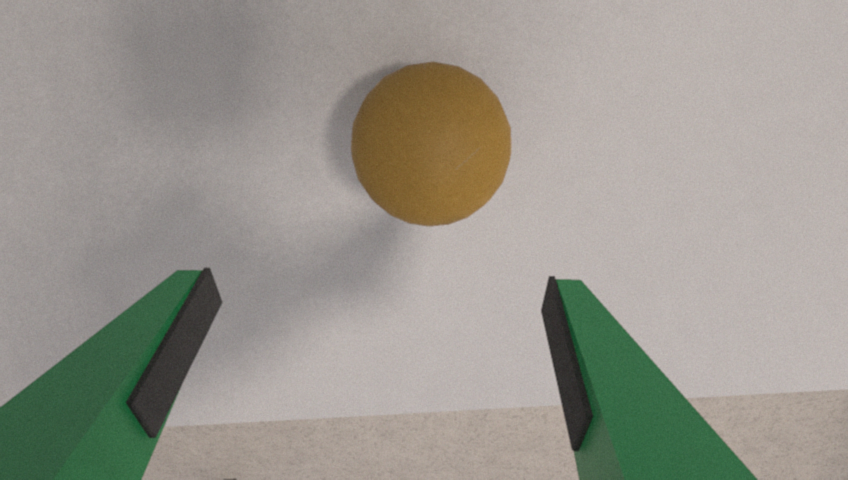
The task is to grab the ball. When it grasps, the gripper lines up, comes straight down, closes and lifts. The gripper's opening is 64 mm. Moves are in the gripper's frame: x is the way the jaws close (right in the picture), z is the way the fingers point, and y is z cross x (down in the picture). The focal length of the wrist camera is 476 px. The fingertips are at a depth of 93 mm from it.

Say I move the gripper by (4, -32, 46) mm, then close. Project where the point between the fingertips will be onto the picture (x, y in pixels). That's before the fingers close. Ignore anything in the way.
(412, 48)

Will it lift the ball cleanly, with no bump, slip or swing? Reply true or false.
false
